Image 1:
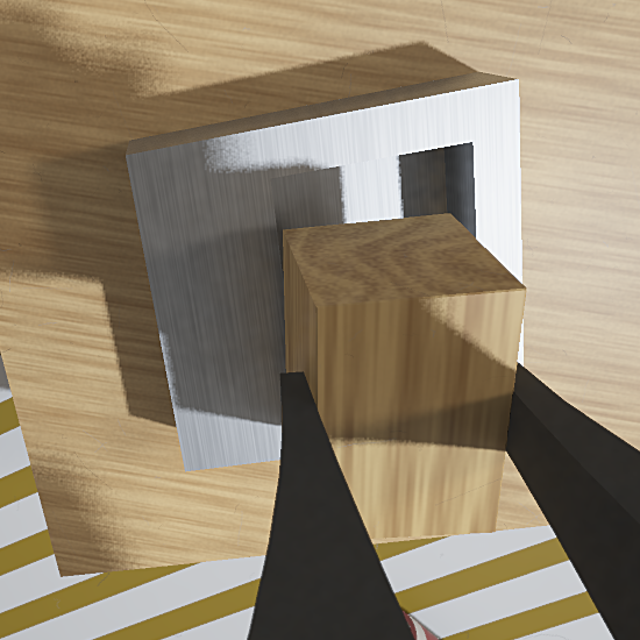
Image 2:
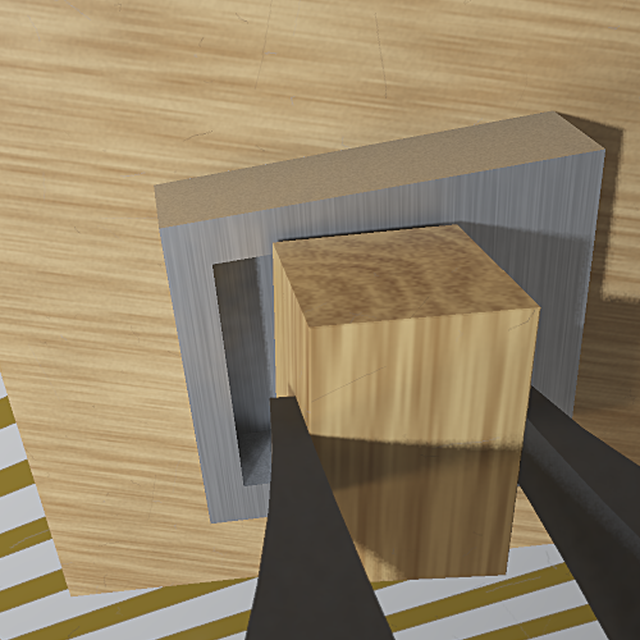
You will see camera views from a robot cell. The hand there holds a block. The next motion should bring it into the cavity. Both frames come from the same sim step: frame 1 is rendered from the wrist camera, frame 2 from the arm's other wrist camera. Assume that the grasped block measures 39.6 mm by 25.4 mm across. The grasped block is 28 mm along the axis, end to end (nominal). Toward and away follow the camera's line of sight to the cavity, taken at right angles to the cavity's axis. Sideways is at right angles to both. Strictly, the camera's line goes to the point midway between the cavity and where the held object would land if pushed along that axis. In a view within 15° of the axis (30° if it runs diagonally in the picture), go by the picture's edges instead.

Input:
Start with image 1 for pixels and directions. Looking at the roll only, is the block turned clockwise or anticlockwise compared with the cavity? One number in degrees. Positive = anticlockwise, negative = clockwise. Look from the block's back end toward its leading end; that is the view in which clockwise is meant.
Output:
-5
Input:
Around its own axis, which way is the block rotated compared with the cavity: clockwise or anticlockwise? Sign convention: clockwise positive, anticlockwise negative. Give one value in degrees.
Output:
5
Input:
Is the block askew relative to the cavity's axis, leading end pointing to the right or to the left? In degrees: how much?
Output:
left, 1°
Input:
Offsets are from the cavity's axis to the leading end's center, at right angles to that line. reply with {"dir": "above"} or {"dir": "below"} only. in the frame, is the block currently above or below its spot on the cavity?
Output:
{"dir": "below"}
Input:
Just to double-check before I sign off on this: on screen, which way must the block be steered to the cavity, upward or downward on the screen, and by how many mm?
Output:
Upward, 5.8 mm
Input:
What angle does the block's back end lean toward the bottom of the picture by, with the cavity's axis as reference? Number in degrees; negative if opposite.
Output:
6
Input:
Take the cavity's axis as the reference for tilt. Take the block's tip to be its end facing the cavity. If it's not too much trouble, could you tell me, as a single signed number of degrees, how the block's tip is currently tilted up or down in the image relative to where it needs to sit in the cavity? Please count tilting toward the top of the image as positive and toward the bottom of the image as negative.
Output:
+6°
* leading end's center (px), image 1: x=362, y=331
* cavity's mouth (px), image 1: x=380, y=292
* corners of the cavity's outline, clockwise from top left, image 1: x=270, y=178, x=473, y=141, x=482, y=398, x=301, y=421
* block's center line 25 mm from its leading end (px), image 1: x=406, y=416
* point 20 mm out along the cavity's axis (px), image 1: x=416, y=338
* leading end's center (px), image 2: x=359, y=354
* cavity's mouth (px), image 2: x=327, y=370
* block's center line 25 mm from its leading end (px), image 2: x=408, y=448
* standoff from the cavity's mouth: 3.8 mm
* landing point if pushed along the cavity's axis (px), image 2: x=353, y=340
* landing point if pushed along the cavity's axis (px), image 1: x=357, y=323
